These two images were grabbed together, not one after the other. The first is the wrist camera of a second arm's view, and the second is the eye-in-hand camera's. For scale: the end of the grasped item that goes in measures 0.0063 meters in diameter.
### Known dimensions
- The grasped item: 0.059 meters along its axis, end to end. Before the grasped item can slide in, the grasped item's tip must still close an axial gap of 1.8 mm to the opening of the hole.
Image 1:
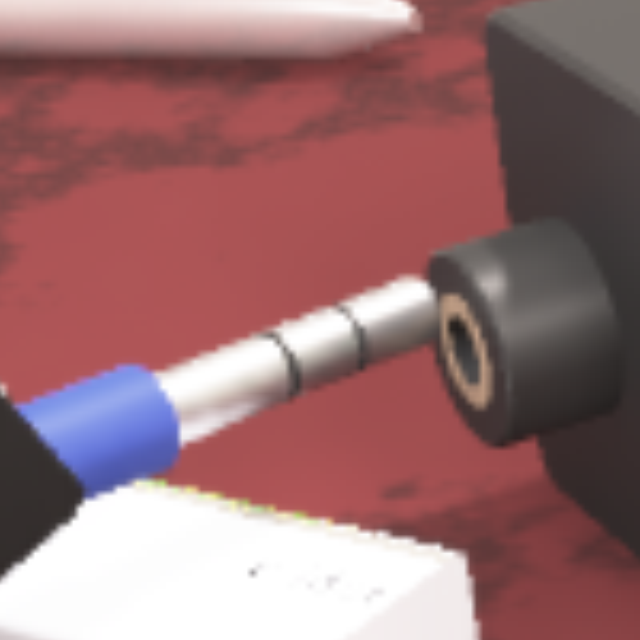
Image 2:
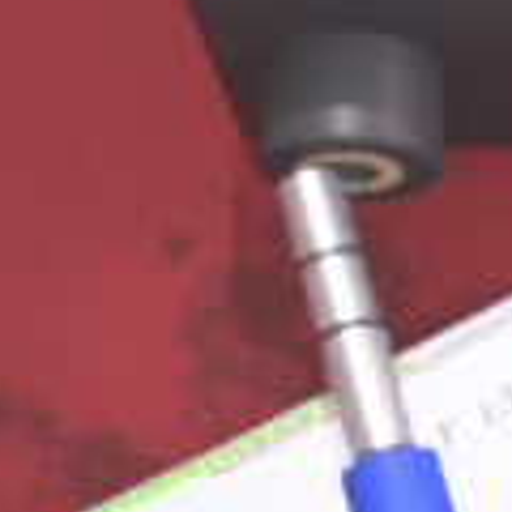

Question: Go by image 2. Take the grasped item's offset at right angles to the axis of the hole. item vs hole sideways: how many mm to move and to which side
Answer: 4.1 mm, right

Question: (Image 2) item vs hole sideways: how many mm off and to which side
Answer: 4.1 mm, left

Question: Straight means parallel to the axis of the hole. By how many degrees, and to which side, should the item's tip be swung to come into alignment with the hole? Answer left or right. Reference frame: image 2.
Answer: 16 degrees, right

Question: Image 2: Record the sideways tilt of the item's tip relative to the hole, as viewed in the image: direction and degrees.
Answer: Left, 16°

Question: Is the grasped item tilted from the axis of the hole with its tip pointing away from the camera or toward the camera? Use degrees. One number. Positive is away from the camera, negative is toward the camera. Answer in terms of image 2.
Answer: 6

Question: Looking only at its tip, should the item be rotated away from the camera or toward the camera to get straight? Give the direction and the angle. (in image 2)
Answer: Toward the camera, 6°

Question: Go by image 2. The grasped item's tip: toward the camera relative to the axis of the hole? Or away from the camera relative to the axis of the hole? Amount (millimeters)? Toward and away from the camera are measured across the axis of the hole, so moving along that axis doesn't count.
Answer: 3.0 mm toward

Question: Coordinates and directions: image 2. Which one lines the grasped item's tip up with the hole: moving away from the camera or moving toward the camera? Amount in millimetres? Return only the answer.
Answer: 3.0 mm away
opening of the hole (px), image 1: (465, 350)
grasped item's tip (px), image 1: (425, 307)
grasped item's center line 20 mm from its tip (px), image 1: (243, 379)
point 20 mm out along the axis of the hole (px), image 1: (252, 415)
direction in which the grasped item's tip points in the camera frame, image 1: [0.63, -0.28, 0.72]
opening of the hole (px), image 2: (348, 172)
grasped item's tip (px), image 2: (306, 177)
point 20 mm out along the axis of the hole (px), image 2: (341, 368)
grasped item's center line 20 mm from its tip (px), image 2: (359, 365)
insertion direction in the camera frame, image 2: [0.00, -0.88, 0.47]
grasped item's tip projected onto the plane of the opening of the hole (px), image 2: (306, 160)
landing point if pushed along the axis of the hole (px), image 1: (443, 302)
